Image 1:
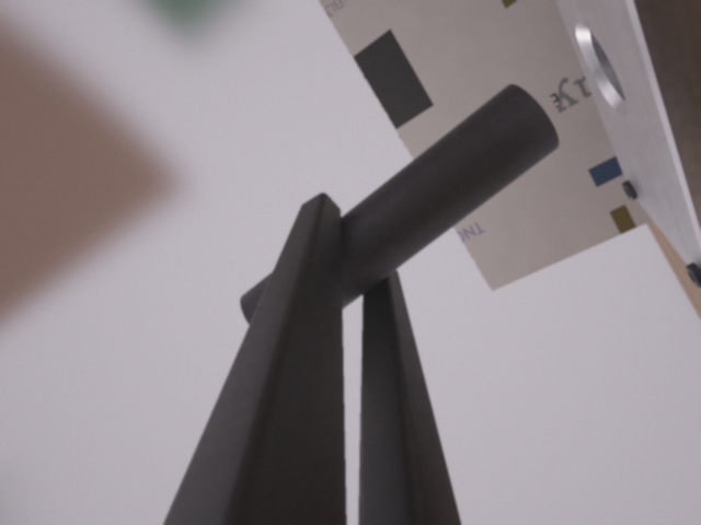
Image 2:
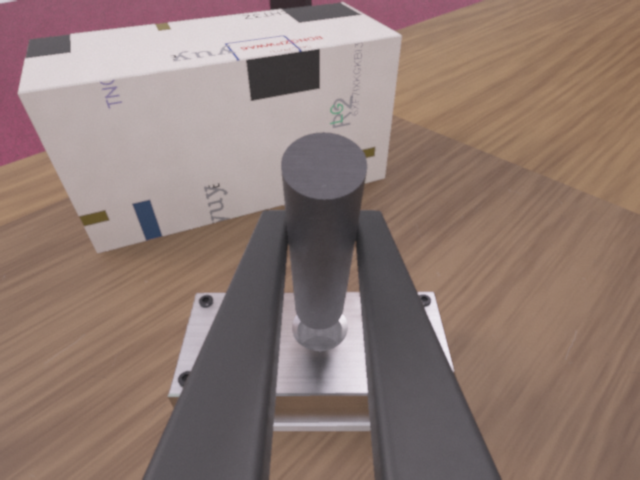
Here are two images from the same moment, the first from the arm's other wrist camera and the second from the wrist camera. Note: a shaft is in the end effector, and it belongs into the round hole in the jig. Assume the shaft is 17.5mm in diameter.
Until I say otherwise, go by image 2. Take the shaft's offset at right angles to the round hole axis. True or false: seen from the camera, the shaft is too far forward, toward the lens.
True
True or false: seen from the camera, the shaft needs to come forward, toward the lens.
False
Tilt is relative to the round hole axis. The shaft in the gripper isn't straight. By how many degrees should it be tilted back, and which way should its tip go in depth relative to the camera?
17°, tip toward the camera
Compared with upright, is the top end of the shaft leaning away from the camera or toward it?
toward
